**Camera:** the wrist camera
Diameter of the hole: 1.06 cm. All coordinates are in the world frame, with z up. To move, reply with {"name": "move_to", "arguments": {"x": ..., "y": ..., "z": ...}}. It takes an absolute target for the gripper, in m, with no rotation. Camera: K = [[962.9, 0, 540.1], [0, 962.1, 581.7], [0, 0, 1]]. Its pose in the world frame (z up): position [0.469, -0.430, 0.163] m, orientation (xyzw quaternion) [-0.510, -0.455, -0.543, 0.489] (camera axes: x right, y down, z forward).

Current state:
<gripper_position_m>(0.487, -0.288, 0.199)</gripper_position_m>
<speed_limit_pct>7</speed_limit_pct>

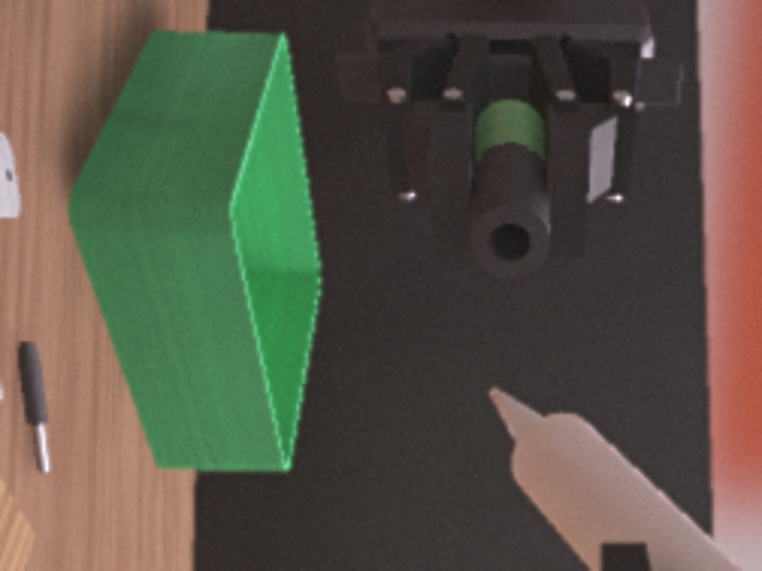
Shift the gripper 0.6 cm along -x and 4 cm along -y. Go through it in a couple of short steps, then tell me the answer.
Now at (0.487, -0.288, 0.199)
Move by (-0.006, -0.040, 0.000)
x: 0.487 - 0.006 = 0.481
y: -0.288 - 0.040 = -0.328
z: 0.199 + 0.000 = 0.199
Answer: {"name": "move_to", "arguments": {"x": 0.481, "y": -0.328, "z": 0.199}}
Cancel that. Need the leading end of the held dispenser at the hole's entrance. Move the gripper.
{"name": "move_to", "arguments": {"x": 0.446, "y": -0.248, "z": 0.204}}
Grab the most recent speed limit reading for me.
7%
